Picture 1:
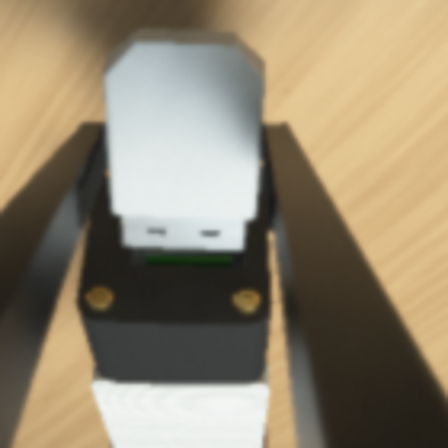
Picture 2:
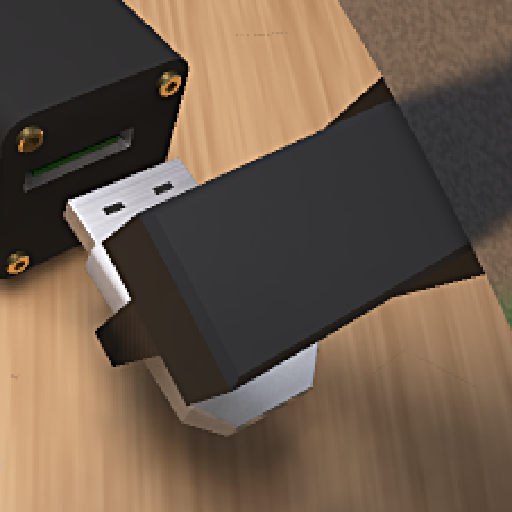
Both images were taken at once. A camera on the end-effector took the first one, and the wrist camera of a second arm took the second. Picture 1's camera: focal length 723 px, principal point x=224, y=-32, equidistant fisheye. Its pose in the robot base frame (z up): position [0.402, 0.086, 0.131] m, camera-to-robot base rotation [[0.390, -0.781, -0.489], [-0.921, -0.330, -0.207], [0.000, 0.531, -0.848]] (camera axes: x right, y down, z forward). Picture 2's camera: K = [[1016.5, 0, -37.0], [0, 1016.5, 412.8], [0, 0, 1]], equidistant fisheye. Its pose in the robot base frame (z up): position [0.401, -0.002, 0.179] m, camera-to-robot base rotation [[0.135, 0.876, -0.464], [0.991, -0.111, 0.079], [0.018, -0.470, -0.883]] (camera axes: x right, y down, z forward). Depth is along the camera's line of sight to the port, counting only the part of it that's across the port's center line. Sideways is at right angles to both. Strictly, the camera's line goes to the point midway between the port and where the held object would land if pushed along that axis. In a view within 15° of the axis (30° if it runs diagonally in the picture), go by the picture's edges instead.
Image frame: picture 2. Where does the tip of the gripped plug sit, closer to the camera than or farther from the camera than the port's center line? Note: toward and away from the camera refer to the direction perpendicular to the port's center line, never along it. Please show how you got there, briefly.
Picture 2: tip at x=121, y=185, port at x=79, y=158
Picture 1: tip at x=183, y=240, port at x=188, y=256
Let g be the gap along the axis, d the offset away from picture 2's camera, and s the offset to the right in picture 2
s ≈ 2.7 mm
In picture 2 it looks 8.6 mm out along the axis: 0.86 g + 0.51 d = 8.6
In picture 1 it looks -0.8 mm across the axis (right is positive): -0.46 d - 0.89 s = -0.8
Solving: g = 12.1 mm, d = -3.5 mm
Final answer: closer

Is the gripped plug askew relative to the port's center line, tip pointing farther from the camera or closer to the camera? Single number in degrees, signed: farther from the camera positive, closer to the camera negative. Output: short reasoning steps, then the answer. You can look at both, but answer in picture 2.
Tip at x=121, y=185
30 mm back along its center line: x=211, y=318
If it were straight, that would be at x=222, y=304
The difference has a component of 5.6 px farther from the camera
At about 1.93 px/mm, that's 5.6 / 1.93 = 2.9 mm
Its back end leans asin(2.9 / 30) = 6° that way, so its tip points closer to the camera
Final answer: -6
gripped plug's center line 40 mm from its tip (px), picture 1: x=184, y=81
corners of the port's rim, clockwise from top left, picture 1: x=133, y=245, x=244, y=246, x=244, y=266, x=131, y=264
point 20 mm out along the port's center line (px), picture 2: x=141, y=230
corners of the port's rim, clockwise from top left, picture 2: x=25, y=172, x=134, y=126, x=130, y=146, x=23, y=192
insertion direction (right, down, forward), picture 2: [-0.51, -0.76, 0.40]
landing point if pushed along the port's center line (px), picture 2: x=84, y=142
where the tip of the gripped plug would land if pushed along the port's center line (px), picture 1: x=185, y=272
